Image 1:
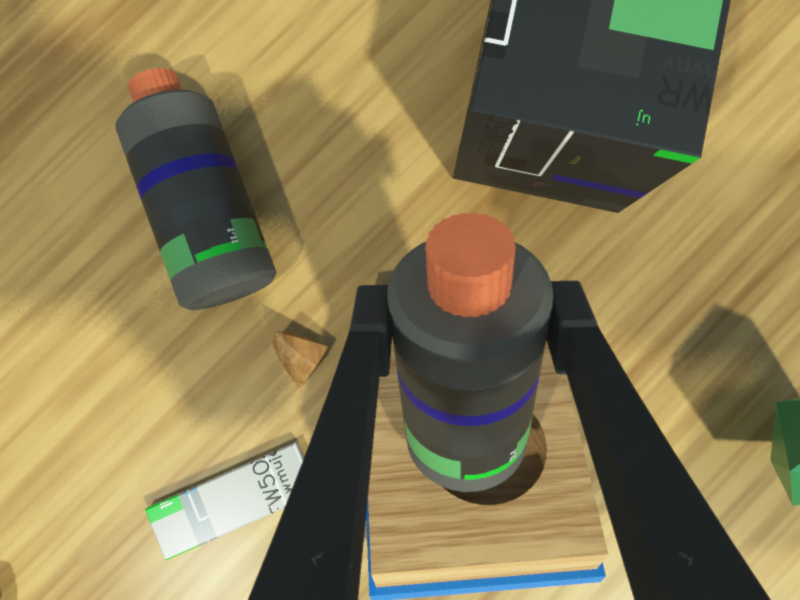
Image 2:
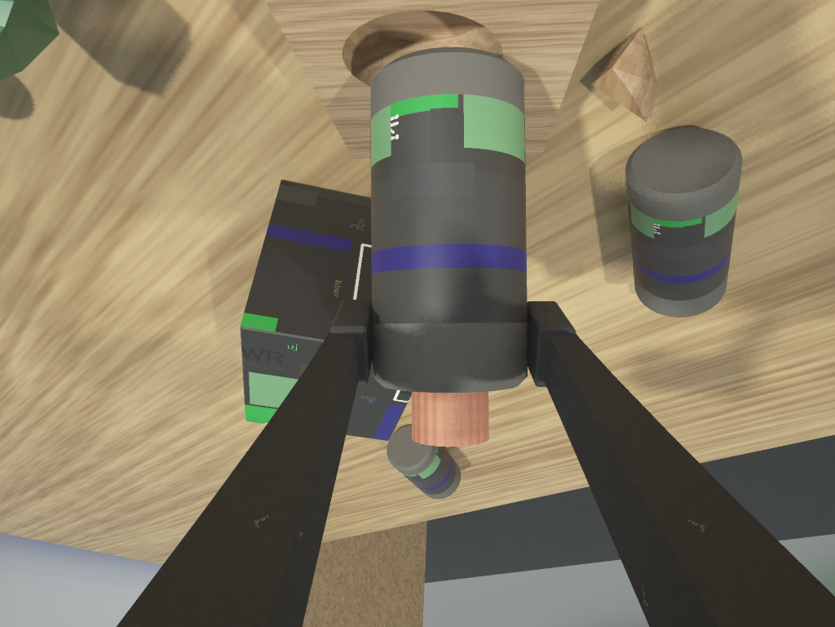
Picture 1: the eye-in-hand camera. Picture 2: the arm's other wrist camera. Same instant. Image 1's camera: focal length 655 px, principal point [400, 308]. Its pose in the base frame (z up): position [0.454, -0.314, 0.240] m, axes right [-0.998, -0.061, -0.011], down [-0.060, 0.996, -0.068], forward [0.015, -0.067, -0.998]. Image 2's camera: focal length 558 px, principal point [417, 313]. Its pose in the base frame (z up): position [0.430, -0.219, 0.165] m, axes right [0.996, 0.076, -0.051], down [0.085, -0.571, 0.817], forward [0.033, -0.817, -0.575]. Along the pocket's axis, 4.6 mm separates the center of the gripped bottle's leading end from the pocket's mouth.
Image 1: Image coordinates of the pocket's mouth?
[484, 444]

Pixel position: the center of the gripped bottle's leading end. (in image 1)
[466, 437]

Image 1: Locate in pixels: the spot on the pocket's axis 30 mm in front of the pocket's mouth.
[490, 398]

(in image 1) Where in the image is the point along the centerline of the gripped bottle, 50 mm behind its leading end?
[468, 335]

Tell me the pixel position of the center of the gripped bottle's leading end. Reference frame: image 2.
[446, 80]

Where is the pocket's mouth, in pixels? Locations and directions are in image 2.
[422, 59]

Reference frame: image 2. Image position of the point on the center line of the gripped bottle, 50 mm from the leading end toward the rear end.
[448, 302]

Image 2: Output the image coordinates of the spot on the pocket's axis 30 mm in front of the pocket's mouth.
[421, 190]

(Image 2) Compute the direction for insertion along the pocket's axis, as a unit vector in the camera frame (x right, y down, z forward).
[0.01, -1.00, 0.08]

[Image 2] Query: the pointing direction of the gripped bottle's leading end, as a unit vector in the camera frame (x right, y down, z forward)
[-0.01, -1.00, 0.02]

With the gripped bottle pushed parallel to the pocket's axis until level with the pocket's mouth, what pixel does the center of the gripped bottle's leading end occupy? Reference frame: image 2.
[446, 60]

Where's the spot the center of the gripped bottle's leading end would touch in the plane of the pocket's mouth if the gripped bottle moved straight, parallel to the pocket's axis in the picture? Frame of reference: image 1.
[465, 443]

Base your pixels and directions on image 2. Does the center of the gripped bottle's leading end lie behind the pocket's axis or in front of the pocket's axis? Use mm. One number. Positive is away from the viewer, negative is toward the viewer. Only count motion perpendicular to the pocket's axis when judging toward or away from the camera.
0.3

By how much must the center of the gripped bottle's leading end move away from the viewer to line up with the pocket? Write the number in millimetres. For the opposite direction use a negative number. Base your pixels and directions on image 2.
-0.3

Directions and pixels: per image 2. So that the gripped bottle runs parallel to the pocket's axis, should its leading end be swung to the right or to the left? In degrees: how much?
right, 1 deg

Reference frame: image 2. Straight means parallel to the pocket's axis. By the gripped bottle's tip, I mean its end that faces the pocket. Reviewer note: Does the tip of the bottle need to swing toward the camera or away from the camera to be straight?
The tip needs to swing 4° away from the camera.

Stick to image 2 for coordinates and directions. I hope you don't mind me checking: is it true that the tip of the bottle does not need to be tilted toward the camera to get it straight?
Yes

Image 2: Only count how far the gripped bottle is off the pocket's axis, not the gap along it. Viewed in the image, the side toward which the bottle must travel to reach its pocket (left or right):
Left

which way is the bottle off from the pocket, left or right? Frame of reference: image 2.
right

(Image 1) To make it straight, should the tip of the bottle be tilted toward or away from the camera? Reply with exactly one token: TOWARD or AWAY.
AWAY

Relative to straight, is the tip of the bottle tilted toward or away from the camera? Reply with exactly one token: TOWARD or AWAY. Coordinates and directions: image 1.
TOWARD
